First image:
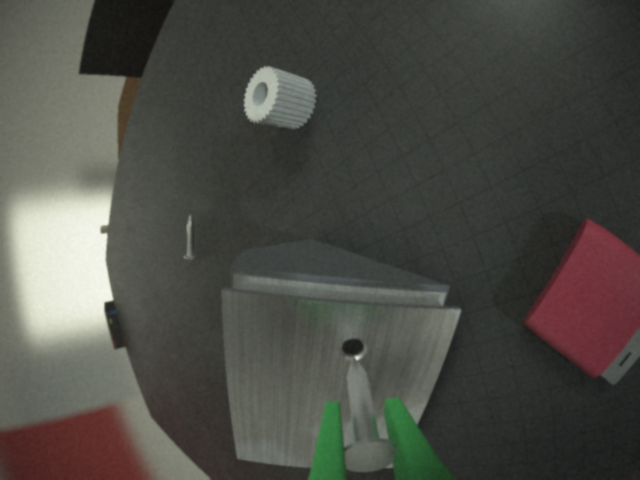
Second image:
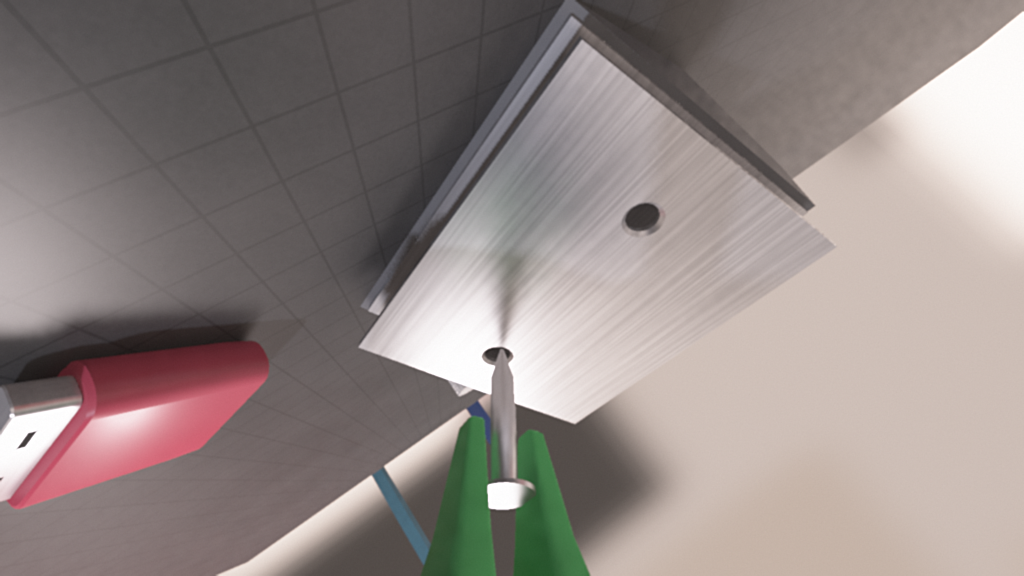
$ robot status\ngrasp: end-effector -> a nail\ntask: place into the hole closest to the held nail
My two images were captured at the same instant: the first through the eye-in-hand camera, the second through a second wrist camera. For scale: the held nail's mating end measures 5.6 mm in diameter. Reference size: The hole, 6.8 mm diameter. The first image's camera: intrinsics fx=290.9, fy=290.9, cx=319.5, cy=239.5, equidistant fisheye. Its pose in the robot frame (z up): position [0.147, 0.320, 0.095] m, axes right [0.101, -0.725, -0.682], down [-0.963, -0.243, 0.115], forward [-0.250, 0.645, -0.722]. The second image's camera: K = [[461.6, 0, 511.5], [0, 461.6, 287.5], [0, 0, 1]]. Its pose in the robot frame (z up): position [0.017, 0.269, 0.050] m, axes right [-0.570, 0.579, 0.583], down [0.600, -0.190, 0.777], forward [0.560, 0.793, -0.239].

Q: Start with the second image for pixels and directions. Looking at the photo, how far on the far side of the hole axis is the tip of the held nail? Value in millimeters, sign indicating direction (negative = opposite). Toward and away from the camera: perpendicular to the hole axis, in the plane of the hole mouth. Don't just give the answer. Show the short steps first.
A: The second image: tip at (501, 349), hole at (497, 356)
The first image: tip at (354, 358), hole at (353, 349)
Let g be the gap along the axis, d the offset away from the second image's camera, and s the offset to the right in the second image
s ≈ 1.1 mm
In the second image it looks -1.6 mm out along the axis: 0.8 g + 0.61 d = -1.6
In the first image it looks 2.6 mm out along the axis: 0.6 g - 0.76 d + 0.25 s = 2.6
Solving: g = 0.2 mm, d = -2.9 mm
Answer: -2.9
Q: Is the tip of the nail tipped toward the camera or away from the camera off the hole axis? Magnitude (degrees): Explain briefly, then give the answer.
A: If it were straight, the nail would be seen about 52° from end-on
It's seen about 52° from end-on
Its tail end leans 52 - 52 = 0°
Answer: 0°
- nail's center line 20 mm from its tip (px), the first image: (361, 405)
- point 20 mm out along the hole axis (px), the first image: (360, 396)
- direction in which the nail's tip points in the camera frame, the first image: [0.00, -0.25, 0.97]
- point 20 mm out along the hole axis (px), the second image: (498, 427)
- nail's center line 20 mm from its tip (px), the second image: (503, 421)
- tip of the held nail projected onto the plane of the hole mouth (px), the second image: (501, 349)
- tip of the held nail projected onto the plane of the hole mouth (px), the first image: (354, 357)
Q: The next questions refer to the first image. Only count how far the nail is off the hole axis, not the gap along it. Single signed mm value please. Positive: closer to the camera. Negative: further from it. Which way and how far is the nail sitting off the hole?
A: -3.1
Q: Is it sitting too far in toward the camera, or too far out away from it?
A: Too far out away from it
